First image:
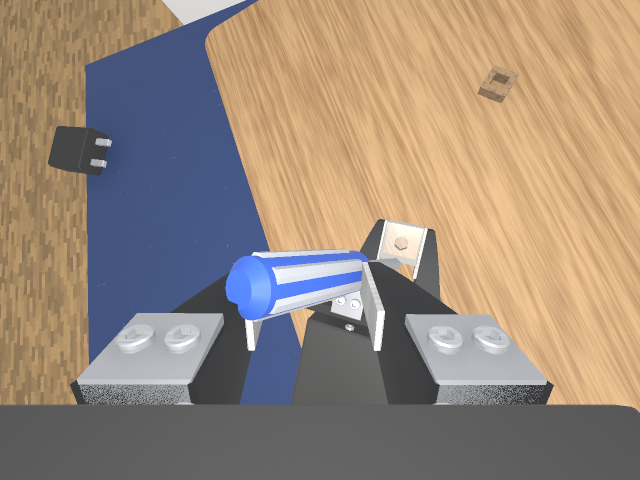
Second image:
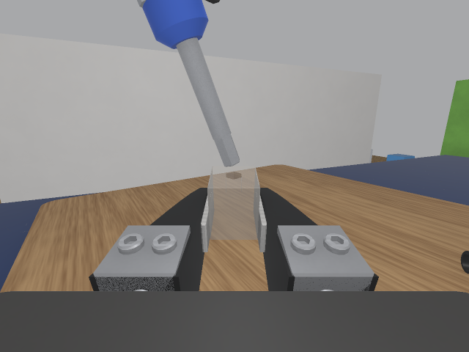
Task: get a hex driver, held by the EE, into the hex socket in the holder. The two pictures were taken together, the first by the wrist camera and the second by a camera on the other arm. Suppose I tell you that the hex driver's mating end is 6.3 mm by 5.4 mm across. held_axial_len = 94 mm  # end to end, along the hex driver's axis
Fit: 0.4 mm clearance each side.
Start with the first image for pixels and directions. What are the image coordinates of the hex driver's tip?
(395, 264)
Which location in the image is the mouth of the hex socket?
(401, 243)
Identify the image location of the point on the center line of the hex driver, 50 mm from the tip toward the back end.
(340, 273)
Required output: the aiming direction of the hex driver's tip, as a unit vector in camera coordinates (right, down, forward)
[0.59, 0.02, 0.81]
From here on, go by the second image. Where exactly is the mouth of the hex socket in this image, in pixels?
(233, 175)
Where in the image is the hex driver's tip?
(232, 163)
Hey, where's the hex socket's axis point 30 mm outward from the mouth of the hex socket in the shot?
(233, 95)
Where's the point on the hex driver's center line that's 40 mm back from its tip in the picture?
(183, 33)
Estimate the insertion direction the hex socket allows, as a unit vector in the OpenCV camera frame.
[0.00, 0.91, 0.41]
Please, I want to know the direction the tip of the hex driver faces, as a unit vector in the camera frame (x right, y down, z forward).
[0.33, 0.87, 0.37]
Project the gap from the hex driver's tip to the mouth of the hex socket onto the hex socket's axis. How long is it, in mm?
9.0 mm
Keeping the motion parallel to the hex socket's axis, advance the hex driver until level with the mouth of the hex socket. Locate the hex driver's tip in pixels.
(232, 186)
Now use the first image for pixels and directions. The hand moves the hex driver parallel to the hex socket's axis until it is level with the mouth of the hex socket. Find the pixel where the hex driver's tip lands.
(396, 261)
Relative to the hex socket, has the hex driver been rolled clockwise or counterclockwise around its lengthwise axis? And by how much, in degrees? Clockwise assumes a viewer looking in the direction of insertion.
counterclockwise, 1°
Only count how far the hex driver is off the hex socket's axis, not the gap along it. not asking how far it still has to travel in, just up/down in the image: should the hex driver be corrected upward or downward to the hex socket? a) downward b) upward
b
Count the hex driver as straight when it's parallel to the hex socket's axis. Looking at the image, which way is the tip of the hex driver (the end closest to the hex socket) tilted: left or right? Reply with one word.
right
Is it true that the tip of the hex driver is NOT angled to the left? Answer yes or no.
yes
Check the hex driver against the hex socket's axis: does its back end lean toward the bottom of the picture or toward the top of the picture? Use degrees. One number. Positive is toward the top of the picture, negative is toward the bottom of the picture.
5
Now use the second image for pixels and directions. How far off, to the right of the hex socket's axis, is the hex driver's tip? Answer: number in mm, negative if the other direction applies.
-0.5
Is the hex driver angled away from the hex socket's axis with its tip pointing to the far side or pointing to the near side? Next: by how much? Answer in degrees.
near side, 1°
